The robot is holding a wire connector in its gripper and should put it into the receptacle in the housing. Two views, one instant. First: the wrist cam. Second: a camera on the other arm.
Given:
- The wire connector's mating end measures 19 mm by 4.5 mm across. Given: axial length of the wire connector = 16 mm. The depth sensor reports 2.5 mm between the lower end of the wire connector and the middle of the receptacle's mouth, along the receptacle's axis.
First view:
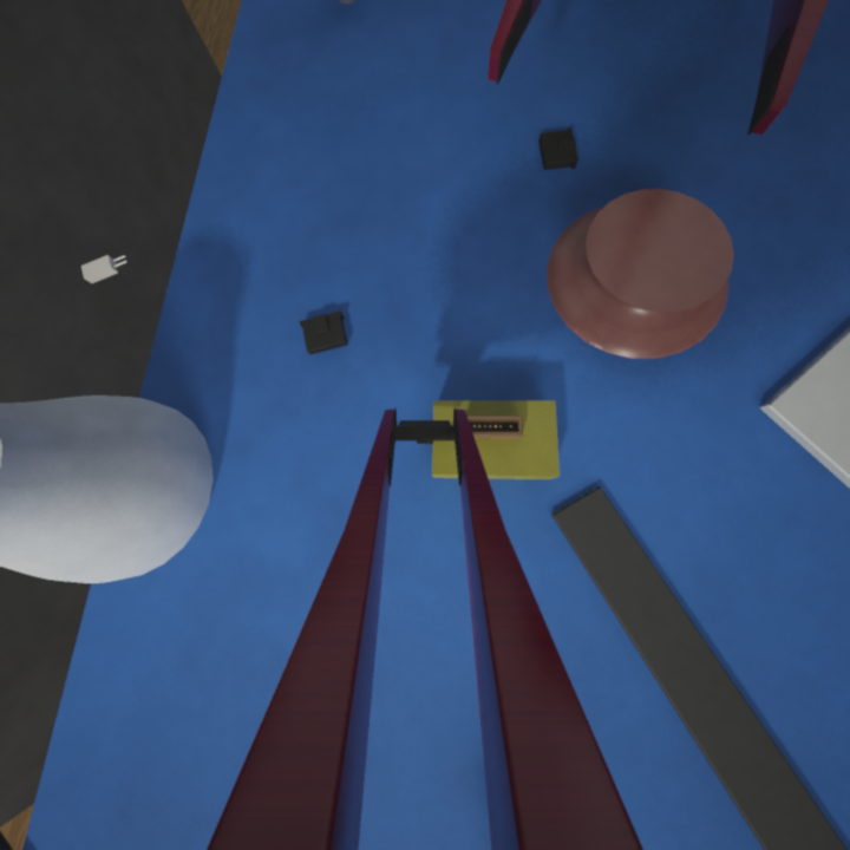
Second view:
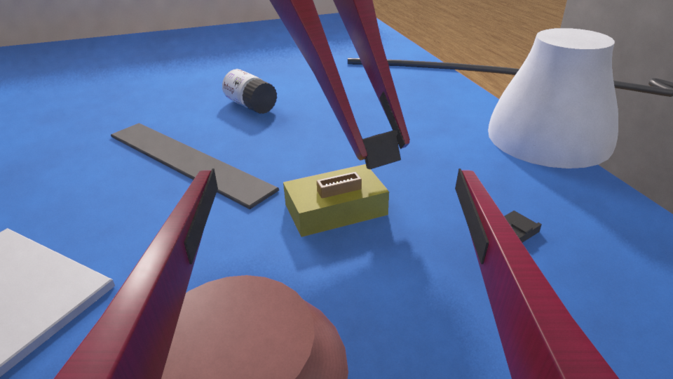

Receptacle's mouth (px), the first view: (493, 425)
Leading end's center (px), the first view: (424, 425)
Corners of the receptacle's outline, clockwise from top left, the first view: (467, 418), (518, 419), (519, 432), (467, 431)
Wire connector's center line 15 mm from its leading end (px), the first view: (424, 433)
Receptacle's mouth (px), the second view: (339, 179)
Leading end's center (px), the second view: (384, 164)
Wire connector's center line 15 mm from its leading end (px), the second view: (378, 137)
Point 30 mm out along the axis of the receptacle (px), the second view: (337, 127)
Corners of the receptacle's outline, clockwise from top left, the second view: (319, 180), (354, 173), (358, 178), (322, 186)
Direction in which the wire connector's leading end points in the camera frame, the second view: [0.22, 0.94, 0.25]
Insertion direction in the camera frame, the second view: [0.02, 0.83, 0.56]
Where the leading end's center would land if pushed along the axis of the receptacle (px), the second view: (383, 168)
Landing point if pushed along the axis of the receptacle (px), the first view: (425, 427)

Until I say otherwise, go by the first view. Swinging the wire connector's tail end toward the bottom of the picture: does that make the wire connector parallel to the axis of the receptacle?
No

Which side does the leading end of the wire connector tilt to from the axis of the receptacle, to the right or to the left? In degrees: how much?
Left, 4°

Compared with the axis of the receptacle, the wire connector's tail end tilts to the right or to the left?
Right

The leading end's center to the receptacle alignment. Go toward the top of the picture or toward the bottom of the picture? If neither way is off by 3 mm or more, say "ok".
ok

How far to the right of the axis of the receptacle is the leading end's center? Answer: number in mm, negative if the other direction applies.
-26

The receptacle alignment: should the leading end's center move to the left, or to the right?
Right

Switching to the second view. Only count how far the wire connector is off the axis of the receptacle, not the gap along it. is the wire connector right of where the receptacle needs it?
yes

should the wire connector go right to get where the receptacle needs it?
no
